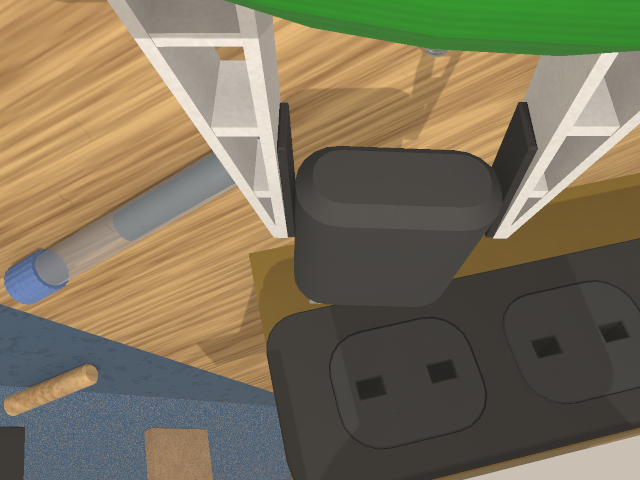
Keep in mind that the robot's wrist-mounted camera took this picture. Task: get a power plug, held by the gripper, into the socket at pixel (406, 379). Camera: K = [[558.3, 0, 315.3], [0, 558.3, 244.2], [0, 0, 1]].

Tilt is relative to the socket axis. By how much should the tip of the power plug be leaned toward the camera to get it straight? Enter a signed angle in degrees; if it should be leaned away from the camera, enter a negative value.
3°
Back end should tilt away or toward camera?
away
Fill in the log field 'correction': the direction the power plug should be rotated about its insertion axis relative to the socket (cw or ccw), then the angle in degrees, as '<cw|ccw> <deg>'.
ccw 14
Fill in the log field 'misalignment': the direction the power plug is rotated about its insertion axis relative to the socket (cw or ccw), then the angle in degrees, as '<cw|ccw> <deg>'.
cw 14
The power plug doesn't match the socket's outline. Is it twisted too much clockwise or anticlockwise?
clockwise
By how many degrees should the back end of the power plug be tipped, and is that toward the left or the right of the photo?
5°, toward the left.
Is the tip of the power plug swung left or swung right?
It's swung left.
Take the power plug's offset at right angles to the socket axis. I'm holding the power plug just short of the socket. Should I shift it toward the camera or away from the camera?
I should shift it toward the camera.
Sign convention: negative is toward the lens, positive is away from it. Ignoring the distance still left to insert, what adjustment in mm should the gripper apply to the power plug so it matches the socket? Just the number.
-11
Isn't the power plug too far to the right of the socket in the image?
No
